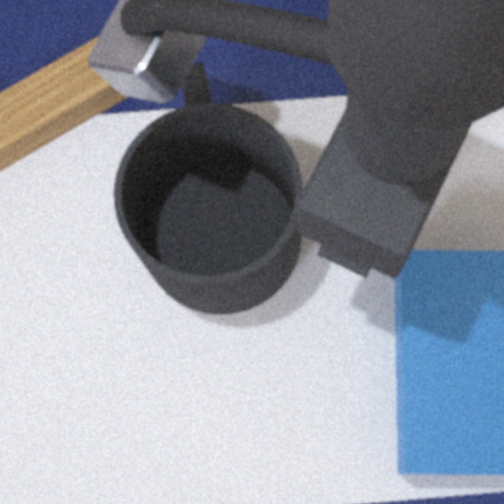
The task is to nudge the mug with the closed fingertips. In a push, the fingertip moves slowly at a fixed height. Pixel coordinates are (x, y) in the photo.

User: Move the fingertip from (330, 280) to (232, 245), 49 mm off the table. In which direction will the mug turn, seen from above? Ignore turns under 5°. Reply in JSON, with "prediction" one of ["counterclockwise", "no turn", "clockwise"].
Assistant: {"prediction": "clockwise"}
